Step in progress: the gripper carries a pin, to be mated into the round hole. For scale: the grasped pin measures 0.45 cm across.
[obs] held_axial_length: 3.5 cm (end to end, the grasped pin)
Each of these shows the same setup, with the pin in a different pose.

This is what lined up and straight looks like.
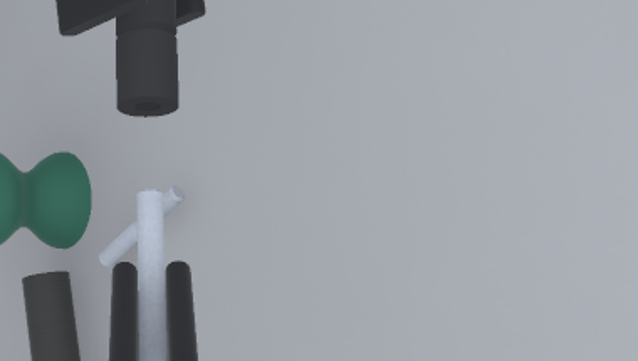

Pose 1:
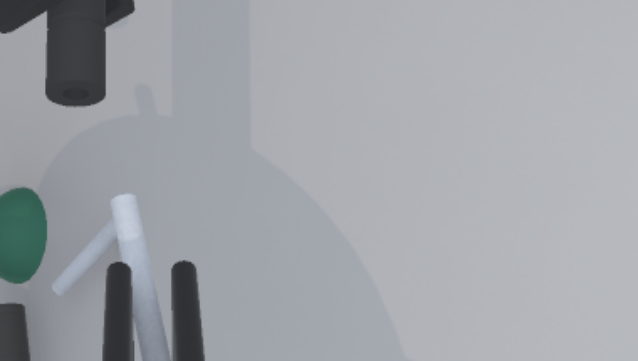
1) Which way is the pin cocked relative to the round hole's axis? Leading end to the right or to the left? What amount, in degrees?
left, 10°

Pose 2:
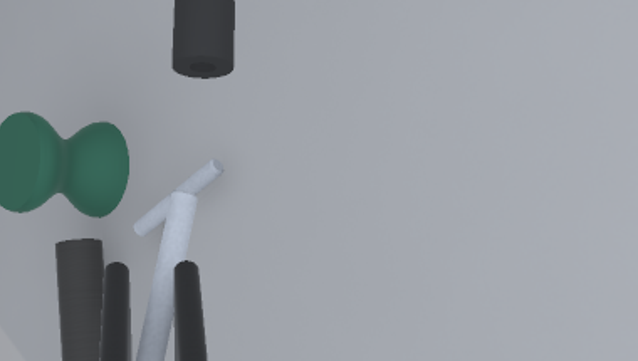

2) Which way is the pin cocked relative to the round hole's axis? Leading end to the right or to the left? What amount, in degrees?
right, 10°

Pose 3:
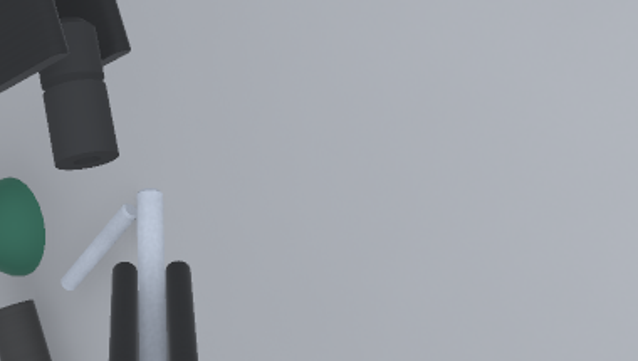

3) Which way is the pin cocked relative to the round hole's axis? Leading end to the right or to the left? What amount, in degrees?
right, 10°
